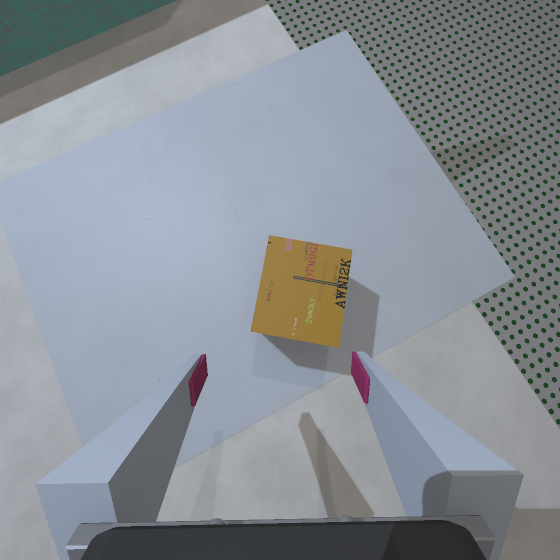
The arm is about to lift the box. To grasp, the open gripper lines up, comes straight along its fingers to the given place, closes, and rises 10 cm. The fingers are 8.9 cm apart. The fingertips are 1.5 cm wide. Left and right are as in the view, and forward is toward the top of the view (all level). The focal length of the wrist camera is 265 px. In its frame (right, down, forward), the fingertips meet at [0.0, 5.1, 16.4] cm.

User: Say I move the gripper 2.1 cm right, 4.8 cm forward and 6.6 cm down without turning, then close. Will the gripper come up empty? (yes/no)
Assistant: no
